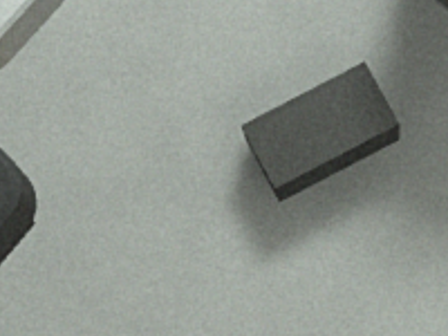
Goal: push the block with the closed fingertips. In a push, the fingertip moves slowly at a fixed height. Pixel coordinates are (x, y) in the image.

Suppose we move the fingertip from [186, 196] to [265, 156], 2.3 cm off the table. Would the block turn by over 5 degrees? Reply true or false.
false

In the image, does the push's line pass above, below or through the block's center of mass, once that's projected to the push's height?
Through it

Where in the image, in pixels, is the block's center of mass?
[321, 132]

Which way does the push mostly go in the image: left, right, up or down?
right
